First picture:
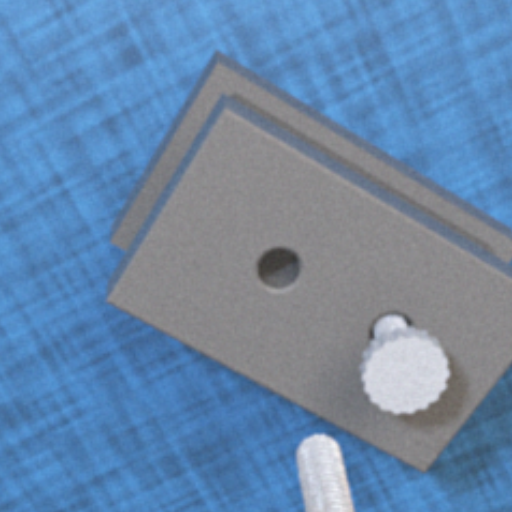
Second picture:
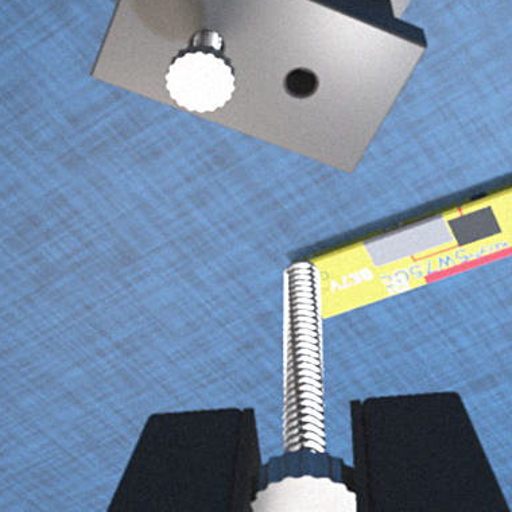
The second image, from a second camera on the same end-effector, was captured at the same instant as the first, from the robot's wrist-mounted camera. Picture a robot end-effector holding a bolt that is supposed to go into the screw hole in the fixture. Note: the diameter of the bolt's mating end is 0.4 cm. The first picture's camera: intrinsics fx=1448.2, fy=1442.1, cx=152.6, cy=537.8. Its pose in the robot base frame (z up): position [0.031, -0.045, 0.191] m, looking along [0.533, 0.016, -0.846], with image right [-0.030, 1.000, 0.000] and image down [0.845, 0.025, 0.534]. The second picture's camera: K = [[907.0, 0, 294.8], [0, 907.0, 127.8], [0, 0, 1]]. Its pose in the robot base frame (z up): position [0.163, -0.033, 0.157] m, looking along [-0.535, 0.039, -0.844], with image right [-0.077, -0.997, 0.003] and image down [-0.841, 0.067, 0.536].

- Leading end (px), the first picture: [318, 453]
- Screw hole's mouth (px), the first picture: [279, 270]
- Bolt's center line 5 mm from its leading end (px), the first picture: [323, 481]
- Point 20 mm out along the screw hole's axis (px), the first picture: [293, 343]
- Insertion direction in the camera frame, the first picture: [0.00, -0.53, 0.85]
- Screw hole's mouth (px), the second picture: [301, 83]
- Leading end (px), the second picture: [302, 271]
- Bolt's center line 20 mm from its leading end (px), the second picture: [303, 410]
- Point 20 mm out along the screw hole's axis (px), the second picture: [302, 154]
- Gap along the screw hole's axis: 43.8 mm
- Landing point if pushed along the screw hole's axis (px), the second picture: [299, 84]
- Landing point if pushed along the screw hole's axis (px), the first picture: [281, 269]
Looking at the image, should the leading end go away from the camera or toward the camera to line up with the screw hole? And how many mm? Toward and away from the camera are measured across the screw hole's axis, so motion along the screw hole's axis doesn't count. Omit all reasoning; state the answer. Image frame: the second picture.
0.2 mm toward
